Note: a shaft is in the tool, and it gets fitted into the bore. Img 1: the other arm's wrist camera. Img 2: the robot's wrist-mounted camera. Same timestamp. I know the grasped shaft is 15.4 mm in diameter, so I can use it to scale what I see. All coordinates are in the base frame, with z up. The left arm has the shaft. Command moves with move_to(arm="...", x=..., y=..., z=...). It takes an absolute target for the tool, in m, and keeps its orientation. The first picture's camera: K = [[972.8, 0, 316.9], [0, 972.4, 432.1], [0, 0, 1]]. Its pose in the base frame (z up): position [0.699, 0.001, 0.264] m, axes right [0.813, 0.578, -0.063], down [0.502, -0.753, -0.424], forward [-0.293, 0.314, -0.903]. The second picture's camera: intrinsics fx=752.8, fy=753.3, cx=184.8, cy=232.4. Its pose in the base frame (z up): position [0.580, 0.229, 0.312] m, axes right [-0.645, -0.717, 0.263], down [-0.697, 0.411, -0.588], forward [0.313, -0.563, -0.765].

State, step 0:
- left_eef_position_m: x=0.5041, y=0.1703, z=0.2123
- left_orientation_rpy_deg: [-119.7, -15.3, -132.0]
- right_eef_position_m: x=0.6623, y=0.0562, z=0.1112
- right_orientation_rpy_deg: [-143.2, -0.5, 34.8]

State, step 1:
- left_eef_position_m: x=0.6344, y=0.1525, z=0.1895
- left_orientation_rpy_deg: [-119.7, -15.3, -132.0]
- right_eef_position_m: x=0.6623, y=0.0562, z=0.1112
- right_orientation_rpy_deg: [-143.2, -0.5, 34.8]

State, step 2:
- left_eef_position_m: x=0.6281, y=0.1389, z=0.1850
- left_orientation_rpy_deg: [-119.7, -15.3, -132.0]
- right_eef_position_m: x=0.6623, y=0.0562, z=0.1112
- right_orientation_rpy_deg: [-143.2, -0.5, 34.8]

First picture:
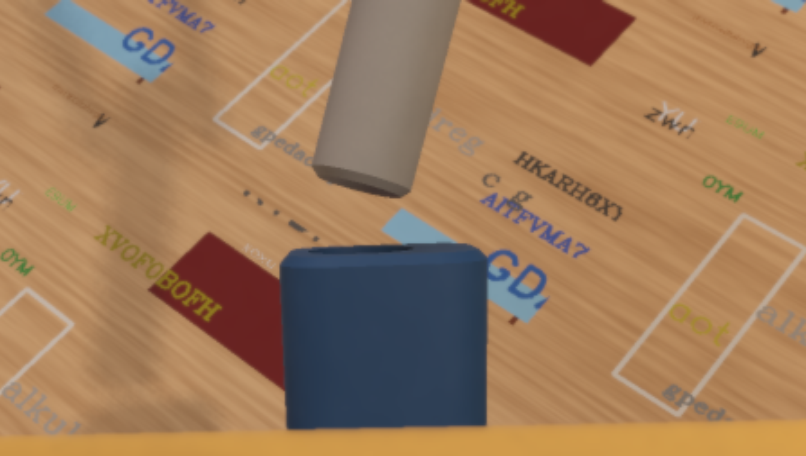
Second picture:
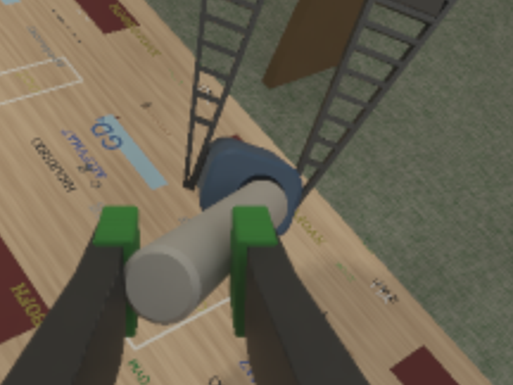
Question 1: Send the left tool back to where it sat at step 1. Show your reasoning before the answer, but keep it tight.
Now at x=0.6281, y=0.1389, z=0.1850
Move by x=0.0063, y=0.0136, z=0.0045
x: 0.6281 + 0.0063 = 0.6344
y: 0.1389 + 0.0136 = 0.1525
z: 0.1850 + 0.0045 = 0.1895
Answer: move_to(arm="left", x=0.6344, y=0.1525, z=0.1895)
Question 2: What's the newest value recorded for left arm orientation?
[-119.7, -15.3, -132.0]
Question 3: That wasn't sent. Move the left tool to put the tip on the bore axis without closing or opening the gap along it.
move_to(arm="left", x=0.6282, y=0.1389, z=0.1851)
